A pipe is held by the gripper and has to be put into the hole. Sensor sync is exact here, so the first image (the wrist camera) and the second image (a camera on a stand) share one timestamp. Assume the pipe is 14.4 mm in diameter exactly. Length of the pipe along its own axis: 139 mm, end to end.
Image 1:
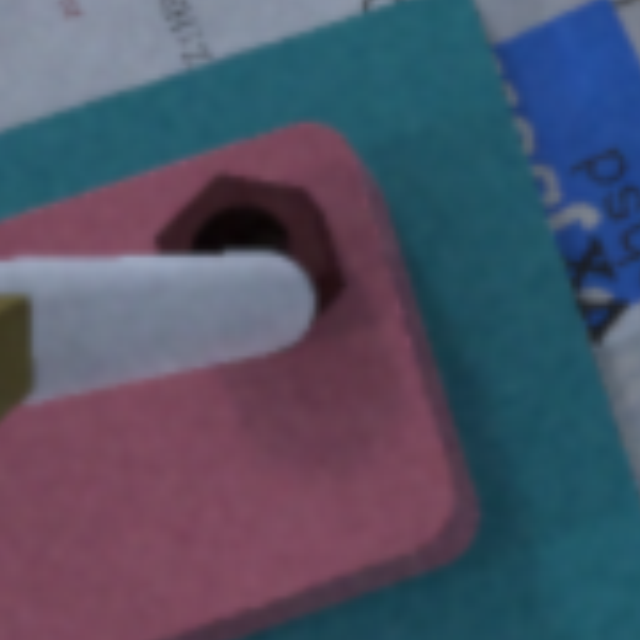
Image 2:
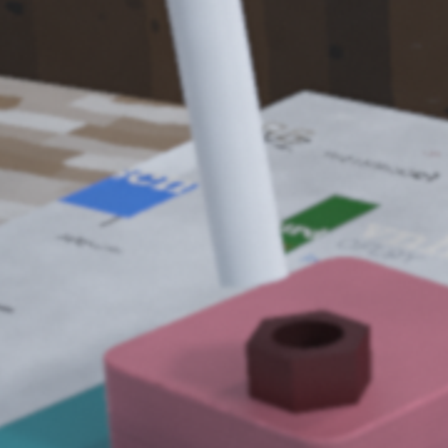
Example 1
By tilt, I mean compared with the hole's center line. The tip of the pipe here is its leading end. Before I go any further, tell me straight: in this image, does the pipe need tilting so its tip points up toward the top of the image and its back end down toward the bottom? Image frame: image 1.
No
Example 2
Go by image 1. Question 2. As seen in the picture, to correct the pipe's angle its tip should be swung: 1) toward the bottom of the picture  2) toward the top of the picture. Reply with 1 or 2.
1
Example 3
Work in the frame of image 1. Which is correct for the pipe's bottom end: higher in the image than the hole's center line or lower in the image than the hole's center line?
lower
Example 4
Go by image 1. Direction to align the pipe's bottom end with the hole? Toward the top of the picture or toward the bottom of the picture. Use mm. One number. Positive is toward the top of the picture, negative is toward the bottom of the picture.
10.3
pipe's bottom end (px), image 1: (264, 303)
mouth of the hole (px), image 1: (240, 252)
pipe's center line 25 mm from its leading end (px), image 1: (212, 309)
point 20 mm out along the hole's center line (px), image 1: (200, 216)
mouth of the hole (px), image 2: (308, 334)
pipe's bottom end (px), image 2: (253, 280)
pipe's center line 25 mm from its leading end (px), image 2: (232, 162)
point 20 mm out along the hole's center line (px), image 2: (303, 244)
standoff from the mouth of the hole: 10.1 mm
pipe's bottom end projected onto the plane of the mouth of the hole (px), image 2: (255, 324)
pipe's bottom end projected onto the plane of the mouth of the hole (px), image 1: (282, 318)
